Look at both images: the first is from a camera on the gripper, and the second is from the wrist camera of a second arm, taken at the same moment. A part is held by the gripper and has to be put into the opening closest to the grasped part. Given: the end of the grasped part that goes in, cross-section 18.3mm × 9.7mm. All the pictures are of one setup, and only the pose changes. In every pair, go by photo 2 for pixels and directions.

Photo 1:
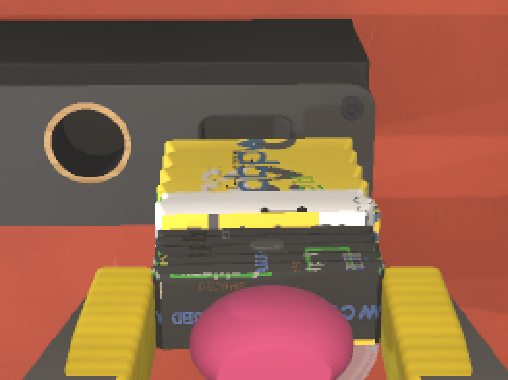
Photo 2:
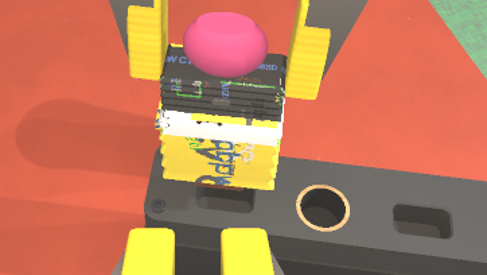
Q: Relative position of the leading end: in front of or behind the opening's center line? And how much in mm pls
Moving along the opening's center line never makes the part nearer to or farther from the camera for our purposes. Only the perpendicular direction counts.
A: 2 mm behind
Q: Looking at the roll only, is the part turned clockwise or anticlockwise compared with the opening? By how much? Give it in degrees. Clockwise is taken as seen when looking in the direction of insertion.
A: 0 degrees
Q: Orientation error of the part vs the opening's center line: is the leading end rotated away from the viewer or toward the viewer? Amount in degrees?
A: 0 degrees
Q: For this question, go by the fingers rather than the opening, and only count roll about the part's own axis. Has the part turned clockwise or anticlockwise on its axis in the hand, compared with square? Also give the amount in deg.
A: 0 degrees
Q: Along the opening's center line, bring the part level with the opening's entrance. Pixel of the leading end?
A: (219, 188)

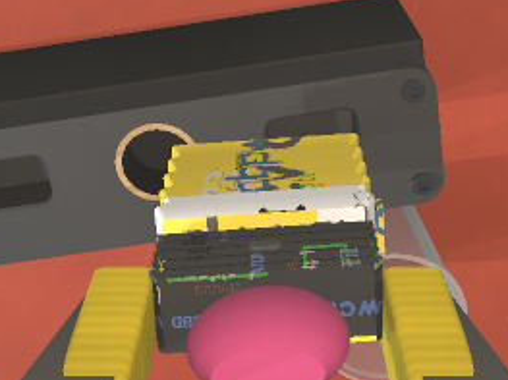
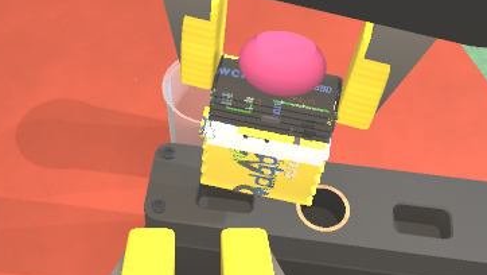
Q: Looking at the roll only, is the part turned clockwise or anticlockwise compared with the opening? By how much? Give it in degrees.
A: 4 degrees clockwise
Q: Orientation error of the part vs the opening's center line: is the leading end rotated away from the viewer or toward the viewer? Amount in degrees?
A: 3 degrees away
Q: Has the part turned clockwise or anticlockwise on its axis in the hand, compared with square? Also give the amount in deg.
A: 4 degrees anticlockwise
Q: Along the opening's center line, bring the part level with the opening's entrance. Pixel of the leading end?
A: (254, 197)

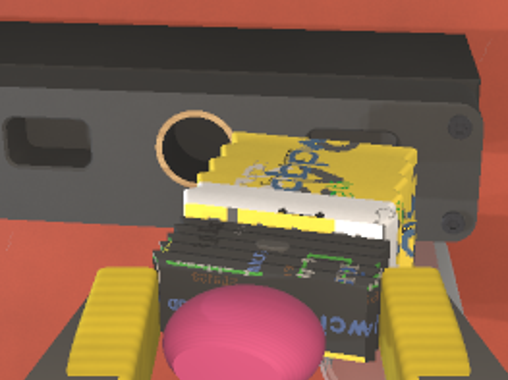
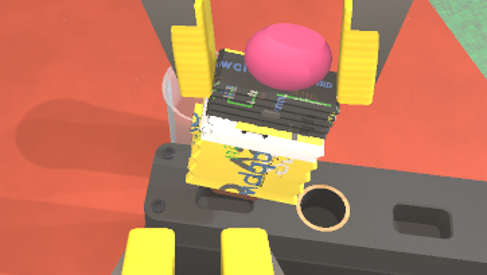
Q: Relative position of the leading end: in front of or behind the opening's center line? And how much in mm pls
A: 2 mm in front
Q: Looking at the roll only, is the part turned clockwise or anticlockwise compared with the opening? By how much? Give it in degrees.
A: 0 degrees
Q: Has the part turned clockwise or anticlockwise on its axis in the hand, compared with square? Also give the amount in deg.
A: 0 degrees
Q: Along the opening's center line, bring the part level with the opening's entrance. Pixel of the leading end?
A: (235, 200)
